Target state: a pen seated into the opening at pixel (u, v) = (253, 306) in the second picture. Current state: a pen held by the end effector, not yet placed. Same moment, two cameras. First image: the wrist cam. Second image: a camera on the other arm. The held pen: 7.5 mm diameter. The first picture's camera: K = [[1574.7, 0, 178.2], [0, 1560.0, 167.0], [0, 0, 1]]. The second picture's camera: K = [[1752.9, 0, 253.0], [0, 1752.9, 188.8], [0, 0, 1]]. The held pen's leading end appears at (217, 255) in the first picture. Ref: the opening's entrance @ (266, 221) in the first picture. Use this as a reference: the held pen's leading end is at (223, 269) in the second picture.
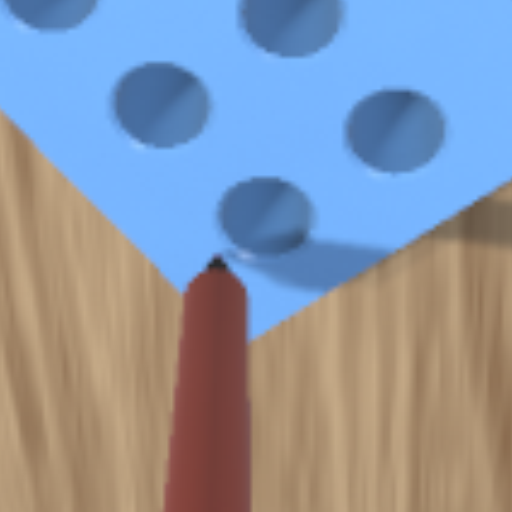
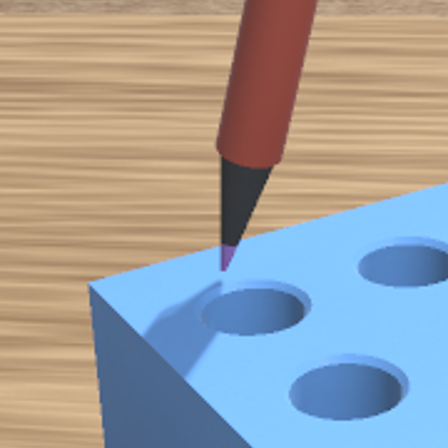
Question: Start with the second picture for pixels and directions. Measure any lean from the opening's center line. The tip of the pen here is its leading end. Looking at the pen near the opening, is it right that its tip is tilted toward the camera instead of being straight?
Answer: No

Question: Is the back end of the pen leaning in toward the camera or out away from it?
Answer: toward

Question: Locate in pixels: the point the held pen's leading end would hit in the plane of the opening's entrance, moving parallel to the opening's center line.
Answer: (223, 279)

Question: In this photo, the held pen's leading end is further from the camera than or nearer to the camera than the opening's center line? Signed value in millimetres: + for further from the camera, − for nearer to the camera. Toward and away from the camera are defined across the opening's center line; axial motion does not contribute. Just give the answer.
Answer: +7

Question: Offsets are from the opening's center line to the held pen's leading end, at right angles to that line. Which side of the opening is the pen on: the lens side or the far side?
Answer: the far side

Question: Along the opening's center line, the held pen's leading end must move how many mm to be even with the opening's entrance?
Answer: 1 mm

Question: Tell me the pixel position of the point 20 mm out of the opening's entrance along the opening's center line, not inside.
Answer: (243, 141)

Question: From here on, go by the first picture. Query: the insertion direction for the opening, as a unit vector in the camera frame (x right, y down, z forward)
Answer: [0.09, -0.50, 0.86]

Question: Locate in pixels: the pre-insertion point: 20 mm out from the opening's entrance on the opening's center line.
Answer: (258, 312)

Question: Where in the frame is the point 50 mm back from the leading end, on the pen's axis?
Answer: (210, 421)

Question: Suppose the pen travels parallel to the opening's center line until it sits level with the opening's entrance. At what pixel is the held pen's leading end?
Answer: (218, 250)

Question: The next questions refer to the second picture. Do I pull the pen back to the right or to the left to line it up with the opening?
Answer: right

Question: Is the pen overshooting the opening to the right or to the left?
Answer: left

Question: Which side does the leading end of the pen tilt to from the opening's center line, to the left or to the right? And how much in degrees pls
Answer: left, 13 deg

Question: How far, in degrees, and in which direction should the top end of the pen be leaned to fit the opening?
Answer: 13° to the left
